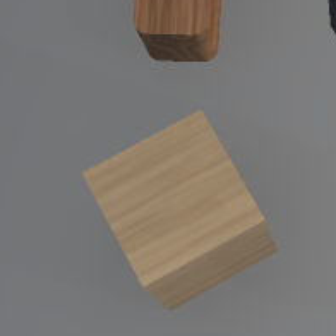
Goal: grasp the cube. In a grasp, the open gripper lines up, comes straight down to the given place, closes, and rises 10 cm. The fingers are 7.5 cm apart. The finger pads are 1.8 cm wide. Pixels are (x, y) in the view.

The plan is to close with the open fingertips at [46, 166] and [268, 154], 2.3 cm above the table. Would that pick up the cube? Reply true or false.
false
